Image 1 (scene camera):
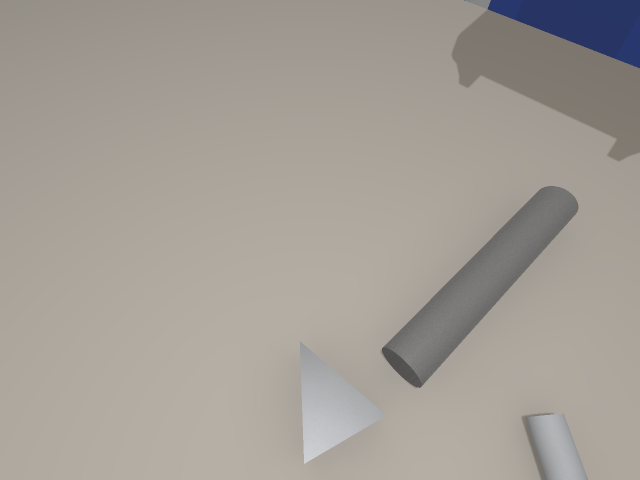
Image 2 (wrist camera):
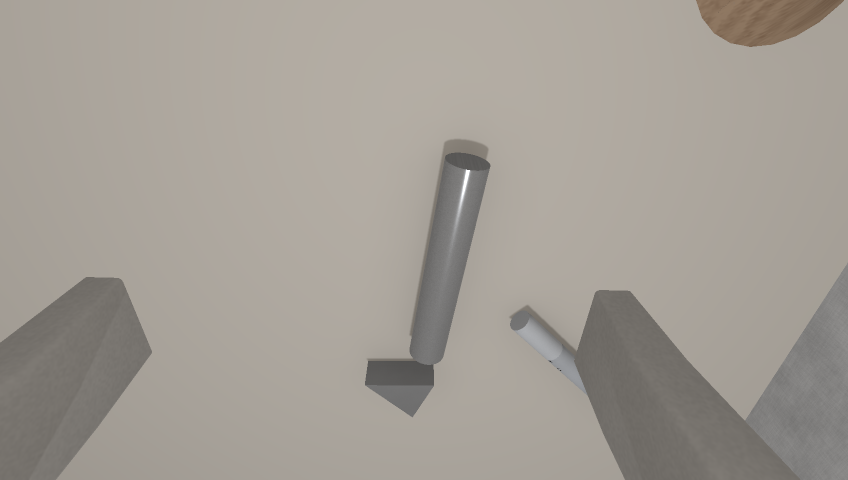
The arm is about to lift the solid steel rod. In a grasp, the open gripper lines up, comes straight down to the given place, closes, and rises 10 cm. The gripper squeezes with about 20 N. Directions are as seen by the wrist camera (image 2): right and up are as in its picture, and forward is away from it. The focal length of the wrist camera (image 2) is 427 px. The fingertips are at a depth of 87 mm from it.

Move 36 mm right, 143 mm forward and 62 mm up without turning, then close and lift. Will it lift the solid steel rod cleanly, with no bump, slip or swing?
No

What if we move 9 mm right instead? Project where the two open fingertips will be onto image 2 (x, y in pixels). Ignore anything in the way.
(182, 320) and (626, 330)

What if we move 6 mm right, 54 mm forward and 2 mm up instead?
(264, 282) and (540, 289)

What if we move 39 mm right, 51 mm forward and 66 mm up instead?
(366, 83) and (645, 93)

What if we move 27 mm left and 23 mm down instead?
(3, 431) and (452, 439)

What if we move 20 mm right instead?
(239, 318) and (682, 328)

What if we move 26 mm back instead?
(15, 352) and (650, 365)
